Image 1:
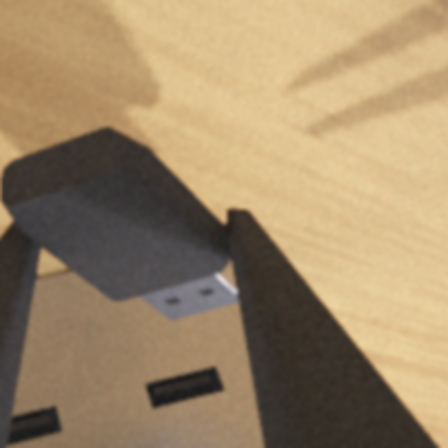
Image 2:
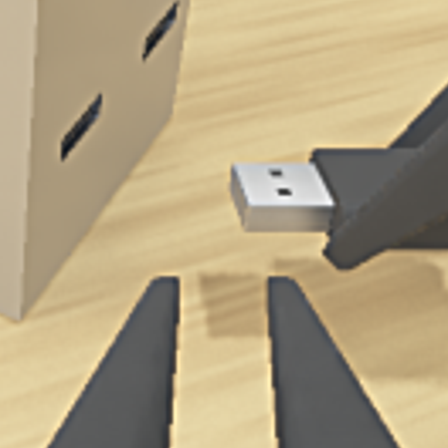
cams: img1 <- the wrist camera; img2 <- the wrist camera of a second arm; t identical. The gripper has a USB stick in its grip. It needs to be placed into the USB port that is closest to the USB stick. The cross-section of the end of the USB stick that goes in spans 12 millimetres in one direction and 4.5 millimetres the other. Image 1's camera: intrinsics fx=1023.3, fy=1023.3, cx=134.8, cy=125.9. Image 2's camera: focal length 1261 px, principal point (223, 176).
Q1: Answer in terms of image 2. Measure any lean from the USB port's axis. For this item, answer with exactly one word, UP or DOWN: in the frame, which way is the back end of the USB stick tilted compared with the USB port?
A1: UP
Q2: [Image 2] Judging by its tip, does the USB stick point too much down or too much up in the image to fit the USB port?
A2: down
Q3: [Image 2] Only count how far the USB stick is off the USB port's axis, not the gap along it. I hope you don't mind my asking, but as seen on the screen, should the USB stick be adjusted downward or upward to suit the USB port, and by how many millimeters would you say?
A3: Upward, 1 mm
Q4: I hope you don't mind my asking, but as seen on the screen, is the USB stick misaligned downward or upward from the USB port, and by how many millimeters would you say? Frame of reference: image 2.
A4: Downward, 1 mm
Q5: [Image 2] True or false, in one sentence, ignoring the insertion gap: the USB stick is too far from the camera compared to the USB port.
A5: False, it is not too far from the camera.
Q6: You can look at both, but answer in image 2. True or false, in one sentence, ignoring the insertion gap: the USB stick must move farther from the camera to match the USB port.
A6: True, it must move farther from the camera.
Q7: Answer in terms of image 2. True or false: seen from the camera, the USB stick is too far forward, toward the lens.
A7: True
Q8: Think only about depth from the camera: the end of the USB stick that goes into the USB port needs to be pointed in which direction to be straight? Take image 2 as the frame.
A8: Away from the camera
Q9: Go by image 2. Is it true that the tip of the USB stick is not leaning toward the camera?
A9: No
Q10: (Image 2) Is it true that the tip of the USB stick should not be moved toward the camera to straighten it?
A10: Yes
